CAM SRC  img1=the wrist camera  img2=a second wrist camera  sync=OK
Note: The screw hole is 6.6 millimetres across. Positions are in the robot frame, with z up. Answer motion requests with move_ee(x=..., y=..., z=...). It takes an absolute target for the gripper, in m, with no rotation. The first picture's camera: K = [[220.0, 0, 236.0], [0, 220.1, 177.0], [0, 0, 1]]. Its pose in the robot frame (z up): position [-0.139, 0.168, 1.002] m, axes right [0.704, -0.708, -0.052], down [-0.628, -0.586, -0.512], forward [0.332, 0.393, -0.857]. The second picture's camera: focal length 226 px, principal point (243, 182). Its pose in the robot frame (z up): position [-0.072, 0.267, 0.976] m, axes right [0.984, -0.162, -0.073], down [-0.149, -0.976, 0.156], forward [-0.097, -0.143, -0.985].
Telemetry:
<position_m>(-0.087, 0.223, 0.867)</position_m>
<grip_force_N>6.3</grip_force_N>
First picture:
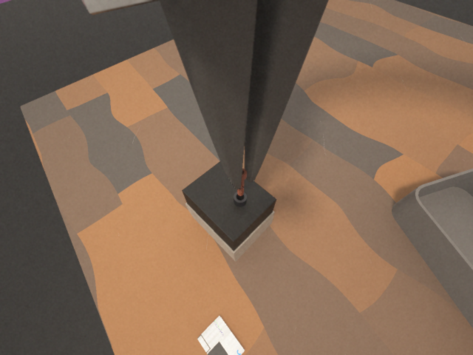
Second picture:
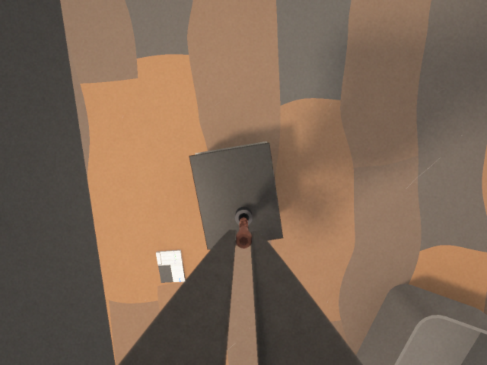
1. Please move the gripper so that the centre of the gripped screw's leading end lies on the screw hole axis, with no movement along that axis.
move_ee(x=-0.087, y=0.223, z=0.867)
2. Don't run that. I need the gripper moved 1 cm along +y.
move_ee(x=-0.087, y=0.233, z=0.867)
